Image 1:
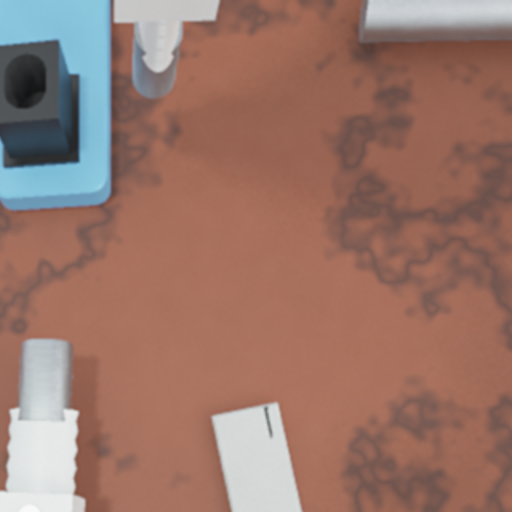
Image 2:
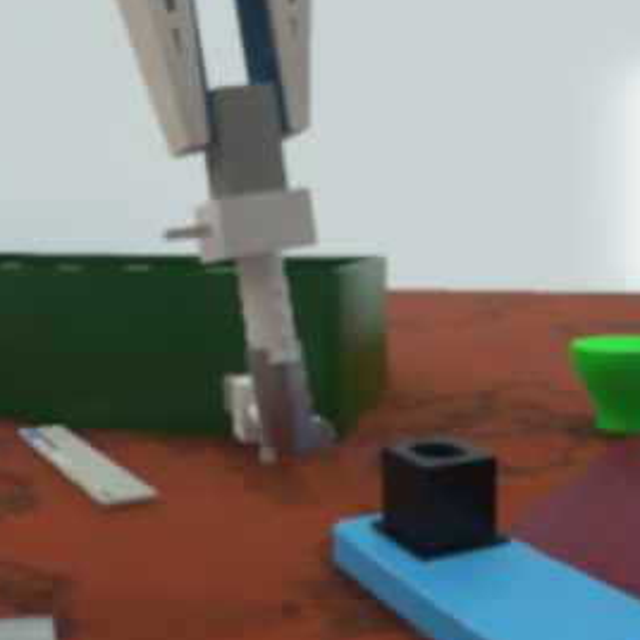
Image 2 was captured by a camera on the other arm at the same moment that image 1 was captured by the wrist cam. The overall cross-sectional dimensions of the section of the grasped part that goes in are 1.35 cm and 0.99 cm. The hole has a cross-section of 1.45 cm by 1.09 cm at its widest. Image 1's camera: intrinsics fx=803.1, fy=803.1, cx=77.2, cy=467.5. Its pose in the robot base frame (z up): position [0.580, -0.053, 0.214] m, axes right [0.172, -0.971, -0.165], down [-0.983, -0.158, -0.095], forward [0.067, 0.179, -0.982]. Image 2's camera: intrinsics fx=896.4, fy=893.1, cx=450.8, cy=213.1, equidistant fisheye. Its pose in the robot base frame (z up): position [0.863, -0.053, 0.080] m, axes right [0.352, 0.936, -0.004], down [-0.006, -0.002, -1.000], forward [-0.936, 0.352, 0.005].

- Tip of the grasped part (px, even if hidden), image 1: x=153, y=71
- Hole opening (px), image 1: x=25, y=81
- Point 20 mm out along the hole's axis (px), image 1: x=4, y=30
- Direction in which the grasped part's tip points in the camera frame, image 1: [0.04, 0.00, 1.00]
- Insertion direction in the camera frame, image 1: [0.17, 0.10, 0.98]
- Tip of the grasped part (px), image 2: x=289, y=441
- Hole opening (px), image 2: x=437, y=450
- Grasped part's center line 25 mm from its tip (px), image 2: x=268, y=320
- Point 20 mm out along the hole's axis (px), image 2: x=436, y=359
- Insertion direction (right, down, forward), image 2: [0.00, 1.00, 0.00]
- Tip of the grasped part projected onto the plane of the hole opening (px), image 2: x=290, y=465
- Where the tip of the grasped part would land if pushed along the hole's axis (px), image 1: x=155, y=83
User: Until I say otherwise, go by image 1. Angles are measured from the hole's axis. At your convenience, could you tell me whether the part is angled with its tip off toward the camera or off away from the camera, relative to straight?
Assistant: Away
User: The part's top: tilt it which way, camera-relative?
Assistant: Away from the camera.
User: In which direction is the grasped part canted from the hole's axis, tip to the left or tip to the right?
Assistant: Left
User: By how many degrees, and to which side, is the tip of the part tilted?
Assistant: 6° to the left
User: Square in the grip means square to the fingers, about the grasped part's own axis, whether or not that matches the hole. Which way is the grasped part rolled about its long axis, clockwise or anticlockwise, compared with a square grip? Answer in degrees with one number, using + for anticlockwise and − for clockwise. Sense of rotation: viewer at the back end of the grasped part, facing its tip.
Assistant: 0
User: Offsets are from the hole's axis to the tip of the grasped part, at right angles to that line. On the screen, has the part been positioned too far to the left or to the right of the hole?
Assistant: It has been positioned too far to the right.
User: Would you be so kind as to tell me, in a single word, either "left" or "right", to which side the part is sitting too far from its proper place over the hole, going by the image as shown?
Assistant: right
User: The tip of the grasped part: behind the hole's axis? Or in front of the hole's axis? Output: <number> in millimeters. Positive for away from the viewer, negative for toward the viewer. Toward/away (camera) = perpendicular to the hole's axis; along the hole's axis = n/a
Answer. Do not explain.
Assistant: -11.3
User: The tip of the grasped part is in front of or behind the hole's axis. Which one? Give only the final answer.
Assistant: In front
